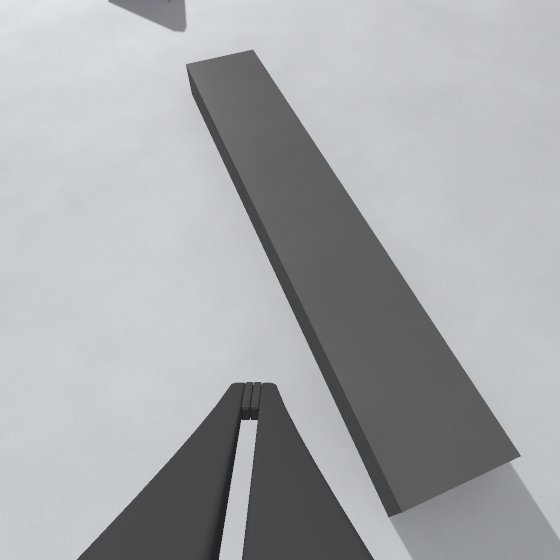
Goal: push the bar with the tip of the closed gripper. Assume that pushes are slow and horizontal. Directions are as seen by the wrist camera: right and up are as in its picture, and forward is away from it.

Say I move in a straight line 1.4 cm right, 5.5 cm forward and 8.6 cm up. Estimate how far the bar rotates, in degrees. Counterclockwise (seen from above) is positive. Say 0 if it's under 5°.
0

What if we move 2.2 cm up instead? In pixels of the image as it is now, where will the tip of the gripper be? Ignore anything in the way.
(253, 321)

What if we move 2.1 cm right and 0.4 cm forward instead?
(317, 383)
